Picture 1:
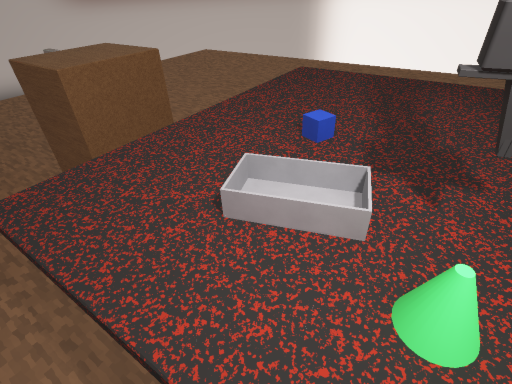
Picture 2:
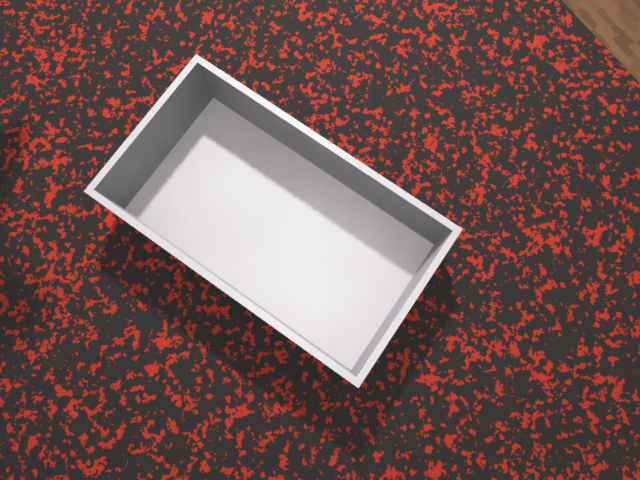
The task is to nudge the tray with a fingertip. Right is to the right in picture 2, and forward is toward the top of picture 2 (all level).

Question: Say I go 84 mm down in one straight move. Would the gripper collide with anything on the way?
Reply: No
